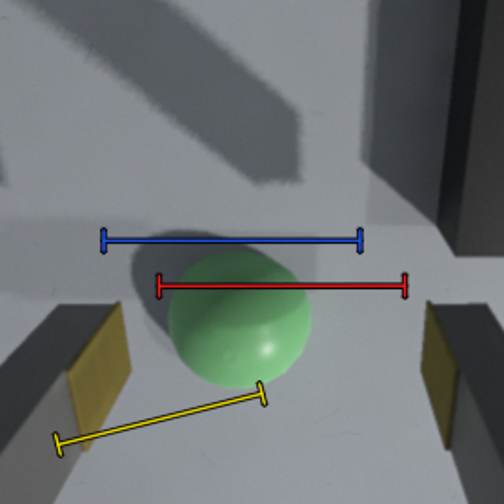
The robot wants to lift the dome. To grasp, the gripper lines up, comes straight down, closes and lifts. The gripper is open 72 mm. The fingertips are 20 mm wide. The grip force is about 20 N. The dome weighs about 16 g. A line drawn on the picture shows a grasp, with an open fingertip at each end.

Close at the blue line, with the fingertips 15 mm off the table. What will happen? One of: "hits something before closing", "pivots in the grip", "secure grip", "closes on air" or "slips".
closes on air
